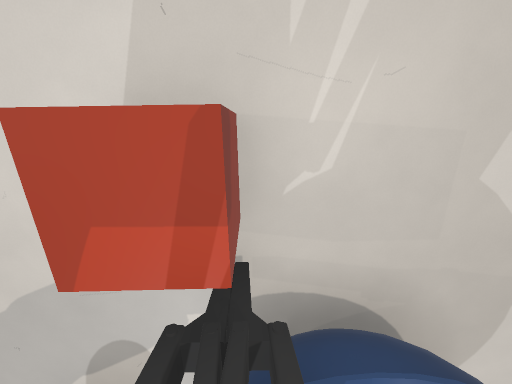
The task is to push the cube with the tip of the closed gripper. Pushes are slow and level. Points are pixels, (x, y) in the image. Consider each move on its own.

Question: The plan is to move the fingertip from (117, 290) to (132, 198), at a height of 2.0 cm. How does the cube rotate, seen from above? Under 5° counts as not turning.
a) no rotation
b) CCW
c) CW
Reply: c

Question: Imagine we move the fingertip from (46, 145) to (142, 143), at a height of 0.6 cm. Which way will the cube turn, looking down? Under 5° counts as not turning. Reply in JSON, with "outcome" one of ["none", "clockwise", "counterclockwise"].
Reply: {"outcome": "clockwise"}

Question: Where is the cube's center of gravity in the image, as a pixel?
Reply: (165, 184)

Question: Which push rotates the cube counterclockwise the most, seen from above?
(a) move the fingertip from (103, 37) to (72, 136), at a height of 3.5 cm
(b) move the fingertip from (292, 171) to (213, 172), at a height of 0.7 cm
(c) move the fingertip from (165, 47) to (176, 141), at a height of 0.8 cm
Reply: (a)

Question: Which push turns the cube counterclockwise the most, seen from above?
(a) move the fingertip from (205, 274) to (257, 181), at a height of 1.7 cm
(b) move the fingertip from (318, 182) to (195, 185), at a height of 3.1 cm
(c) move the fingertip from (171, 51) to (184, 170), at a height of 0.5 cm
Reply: (a)

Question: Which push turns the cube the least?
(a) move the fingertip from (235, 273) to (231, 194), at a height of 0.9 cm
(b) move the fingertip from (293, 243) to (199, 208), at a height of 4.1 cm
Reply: (b)
